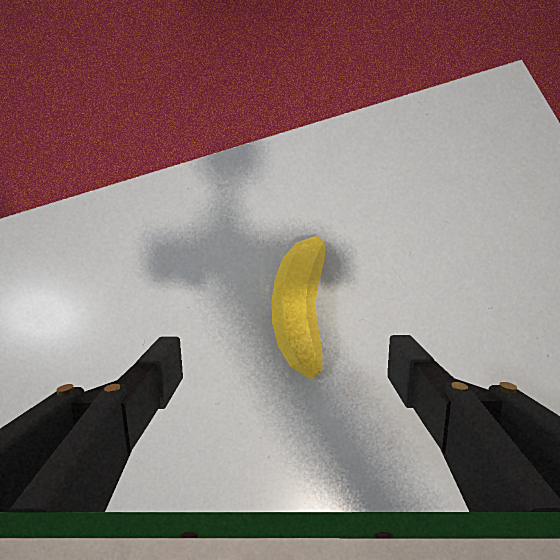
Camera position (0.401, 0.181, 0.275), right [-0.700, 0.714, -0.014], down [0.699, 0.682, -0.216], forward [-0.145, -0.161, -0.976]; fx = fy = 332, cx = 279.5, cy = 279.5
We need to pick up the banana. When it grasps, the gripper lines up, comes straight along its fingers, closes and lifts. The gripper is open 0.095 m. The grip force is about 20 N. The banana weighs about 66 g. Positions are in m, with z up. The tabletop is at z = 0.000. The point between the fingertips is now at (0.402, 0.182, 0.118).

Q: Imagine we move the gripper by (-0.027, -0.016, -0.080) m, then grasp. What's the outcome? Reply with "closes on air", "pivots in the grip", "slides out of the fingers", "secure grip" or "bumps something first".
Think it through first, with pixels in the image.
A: Open fingertips: (228, 313) and (362, 312)
Their height above the table: 0.038 m
Way in: clear.
Between the pads: nothing. They close 0.005 m short of it.
Answer: closes on air

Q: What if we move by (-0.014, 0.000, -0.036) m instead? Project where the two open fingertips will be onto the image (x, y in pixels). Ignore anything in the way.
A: (218, 339) and (384, 338)

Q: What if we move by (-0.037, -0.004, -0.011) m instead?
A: (236, 299) and (423, 298)
